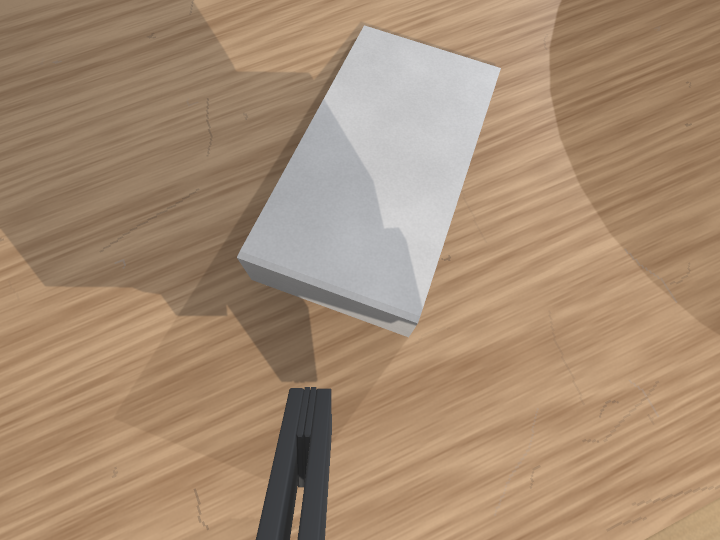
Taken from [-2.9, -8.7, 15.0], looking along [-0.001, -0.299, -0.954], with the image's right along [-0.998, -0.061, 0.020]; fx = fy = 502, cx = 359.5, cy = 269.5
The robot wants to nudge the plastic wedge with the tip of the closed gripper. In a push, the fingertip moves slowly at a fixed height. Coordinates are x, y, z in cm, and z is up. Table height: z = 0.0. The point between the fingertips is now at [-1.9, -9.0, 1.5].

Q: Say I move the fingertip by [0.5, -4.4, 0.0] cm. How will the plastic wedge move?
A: It slides, and turns clockwise by about 10° (seen from above).

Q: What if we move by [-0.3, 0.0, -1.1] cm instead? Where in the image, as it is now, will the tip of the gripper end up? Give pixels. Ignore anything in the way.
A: [323, 412]

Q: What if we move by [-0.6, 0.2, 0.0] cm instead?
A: [334, 421]
